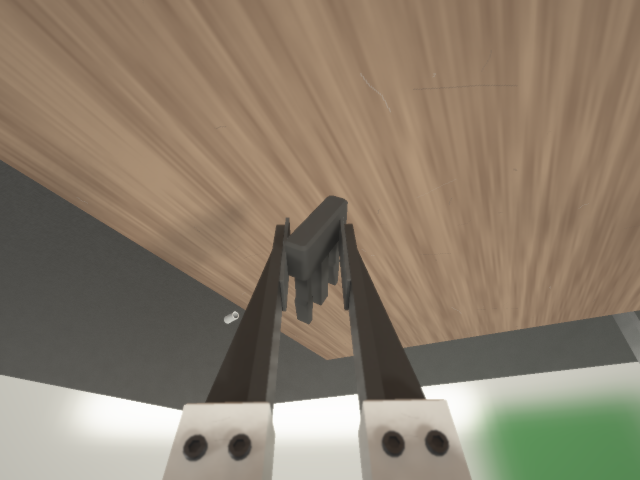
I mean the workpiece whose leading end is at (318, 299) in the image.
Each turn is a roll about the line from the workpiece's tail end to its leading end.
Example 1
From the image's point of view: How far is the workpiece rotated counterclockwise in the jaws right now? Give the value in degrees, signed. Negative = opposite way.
-28.8
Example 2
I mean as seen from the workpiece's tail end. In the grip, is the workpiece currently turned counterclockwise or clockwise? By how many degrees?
clockwise, 28.8°
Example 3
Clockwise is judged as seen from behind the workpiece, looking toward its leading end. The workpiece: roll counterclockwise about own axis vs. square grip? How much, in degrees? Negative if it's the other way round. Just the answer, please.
-28.8
